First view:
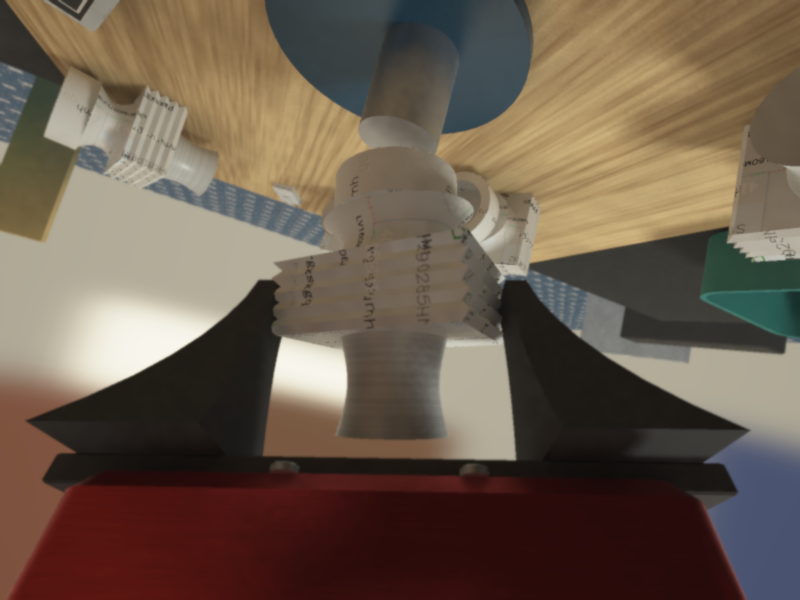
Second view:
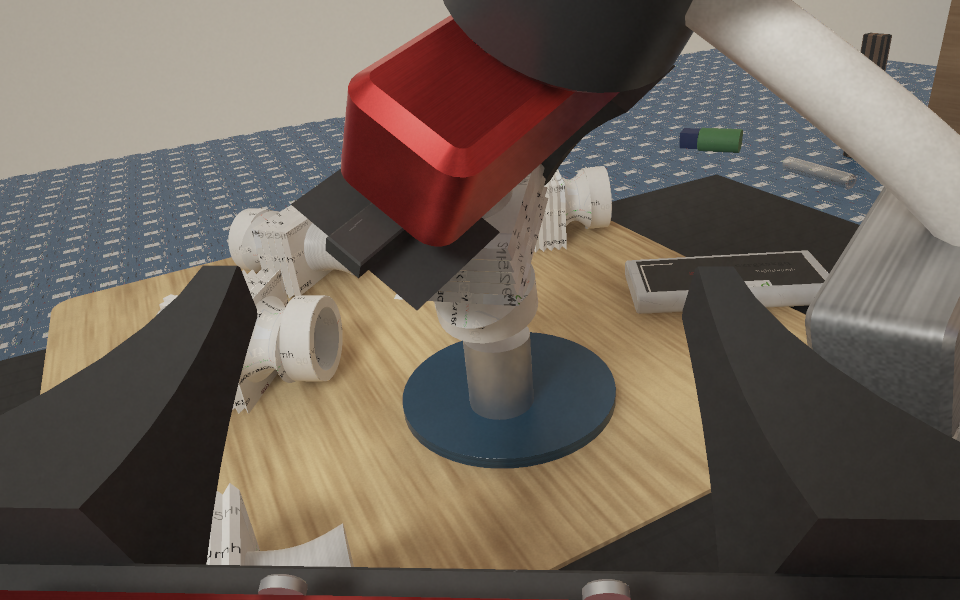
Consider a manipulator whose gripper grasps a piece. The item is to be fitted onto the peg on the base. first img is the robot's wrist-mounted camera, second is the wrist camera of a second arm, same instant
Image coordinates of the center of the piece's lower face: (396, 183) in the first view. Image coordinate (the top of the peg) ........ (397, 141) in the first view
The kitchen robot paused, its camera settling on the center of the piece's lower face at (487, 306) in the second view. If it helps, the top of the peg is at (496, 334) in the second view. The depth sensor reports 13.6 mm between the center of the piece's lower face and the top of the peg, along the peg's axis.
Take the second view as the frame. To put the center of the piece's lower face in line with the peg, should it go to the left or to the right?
Right

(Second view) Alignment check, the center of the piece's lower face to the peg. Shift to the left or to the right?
Right

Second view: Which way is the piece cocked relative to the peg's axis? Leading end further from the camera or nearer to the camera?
Further

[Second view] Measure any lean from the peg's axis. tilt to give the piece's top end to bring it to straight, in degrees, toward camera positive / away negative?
-15°

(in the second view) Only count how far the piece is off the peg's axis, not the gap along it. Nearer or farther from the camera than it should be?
nearer

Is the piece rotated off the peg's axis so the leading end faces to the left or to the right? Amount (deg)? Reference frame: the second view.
4 degrees right

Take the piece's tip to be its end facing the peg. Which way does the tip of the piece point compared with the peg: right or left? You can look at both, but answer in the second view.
Right
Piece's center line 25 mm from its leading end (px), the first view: (395, 257)
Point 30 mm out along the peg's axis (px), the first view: (373, 229)
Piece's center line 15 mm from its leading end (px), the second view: (481, 276)
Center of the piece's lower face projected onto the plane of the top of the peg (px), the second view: (490, 337)
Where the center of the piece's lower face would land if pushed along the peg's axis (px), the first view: (406, 143)

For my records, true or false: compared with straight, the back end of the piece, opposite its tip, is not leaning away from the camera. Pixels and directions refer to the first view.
True

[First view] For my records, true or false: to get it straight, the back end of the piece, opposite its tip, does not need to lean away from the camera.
False
